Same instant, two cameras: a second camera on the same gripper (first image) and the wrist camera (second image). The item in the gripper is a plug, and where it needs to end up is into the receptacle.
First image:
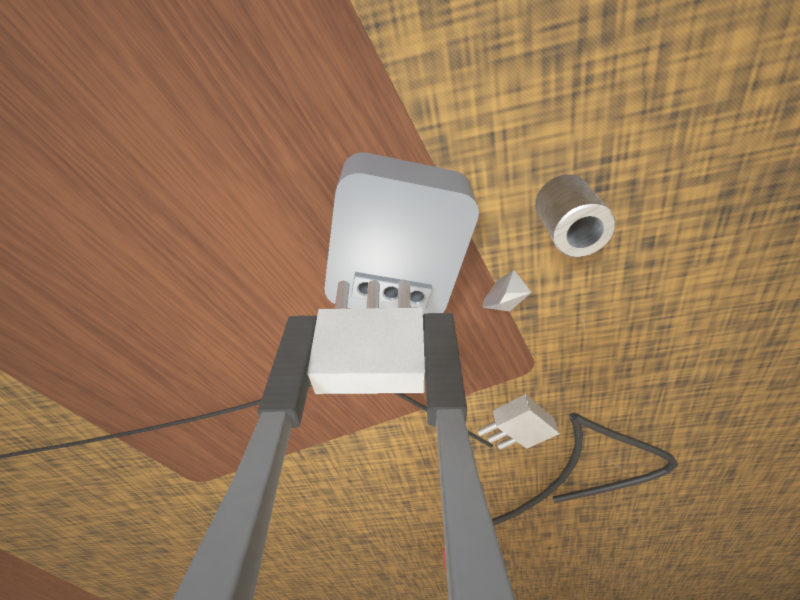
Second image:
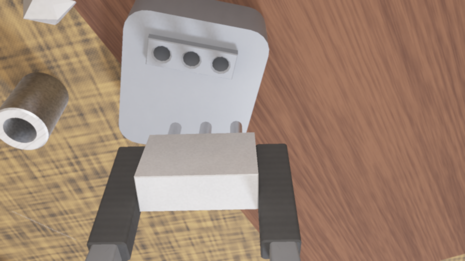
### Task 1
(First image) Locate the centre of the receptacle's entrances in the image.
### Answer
[391, 293]

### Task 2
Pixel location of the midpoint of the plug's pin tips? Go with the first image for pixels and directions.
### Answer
[374, 284]

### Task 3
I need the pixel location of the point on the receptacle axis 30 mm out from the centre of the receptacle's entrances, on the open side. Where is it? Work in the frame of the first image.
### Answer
[389, 338]

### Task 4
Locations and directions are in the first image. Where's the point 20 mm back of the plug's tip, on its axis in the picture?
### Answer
[371, 324]

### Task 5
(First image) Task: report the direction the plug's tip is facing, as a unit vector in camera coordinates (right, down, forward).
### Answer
[0.01, -0.76, 0.65]

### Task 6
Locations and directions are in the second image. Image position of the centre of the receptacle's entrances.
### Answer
[191, 59]

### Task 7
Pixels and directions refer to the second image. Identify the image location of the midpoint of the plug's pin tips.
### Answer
[205, 126]

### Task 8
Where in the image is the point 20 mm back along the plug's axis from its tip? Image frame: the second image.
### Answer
[202, 152]

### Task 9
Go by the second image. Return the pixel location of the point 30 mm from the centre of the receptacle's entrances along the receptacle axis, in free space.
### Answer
[184, 101]

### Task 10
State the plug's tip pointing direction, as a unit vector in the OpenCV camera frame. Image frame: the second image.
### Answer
[0.00, -0.46, 0.89]

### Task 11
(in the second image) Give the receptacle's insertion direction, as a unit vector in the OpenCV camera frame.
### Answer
[0.00, -0.62, 0.78]

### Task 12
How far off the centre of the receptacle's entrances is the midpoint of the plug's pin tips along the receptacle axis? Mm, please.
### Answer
19.3 mm

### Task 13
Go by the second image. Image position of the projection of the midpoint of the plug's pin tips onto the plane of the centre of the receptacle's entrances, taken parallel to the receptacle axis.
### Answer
[208, 99]

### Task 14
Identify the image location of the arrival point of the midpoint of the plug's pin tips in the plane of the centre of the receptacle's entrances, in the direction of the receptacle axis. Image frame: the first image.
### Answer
[376, 257]

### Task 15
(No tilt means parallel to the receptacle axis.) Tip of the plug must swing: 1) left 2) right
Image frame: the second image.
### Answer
1

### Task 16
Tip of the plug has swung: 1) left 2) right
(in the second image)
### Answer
2

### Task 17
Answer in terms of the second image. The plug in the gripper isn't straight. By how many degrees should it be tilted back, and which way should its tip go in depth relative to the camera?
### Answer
10.6°, tip toward the camera

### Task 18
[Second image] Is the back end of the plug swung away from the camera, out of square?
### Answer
No

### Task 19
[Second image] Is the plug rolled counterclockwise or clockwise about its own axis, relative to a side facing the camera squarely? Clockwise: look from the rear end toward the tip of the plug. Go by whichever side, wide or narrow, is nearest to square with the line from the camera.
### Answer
counterclockwise

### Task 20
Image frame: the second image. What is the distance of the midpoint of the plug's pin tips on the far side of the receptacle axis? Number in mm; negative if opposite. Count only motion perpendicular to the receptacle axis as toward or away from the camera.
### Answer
18.3

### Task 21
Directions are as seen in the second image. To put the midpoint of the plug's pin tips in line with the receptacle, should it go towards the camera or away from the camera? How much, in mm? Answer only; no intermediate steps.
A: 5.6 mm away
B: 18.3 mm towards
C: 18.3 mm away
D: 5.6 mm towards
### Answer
B

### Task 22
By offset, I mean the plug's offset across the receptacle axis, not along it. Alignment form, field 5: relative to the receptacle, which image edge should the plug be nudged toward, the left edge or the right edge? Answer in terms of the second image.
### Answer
Left edge

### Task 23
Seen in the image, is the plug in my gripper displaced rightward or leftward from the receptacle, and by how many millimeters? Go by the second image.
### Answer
Rightward, 9.0 mm

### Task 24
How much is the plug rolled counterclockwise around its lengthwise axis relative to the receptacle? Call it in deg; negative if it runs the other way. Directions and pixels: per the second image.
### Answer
13.3
